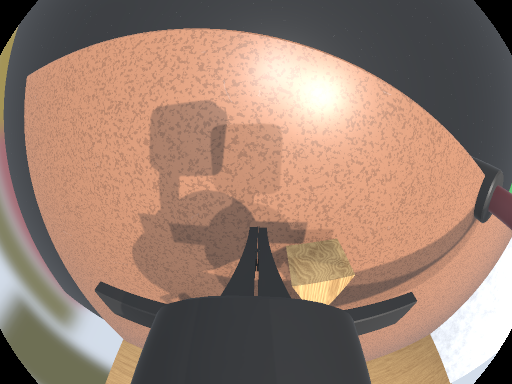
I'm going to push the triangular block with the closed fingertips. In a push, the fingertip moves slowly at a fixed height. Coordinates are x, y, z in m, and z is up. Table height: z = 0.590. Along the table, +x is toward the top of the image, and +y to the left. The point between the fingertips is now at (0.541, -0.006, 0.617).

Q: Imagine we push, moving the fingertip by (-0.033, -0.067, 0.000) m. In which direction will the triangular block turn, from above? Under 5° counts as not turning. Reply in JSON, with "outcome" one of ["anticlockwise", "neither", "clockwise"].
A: {"outcome": "clockwise"}

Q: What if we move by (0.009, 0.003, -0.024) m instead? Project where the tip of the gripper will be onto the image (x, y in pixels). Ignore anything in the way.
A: (253, 200)

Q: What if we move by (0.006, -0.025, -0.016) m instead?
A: (297, 209)

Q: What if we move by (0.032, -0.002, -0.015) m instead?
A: (261, 171)

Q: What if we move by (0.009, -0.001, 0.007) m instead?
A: (259, 227)
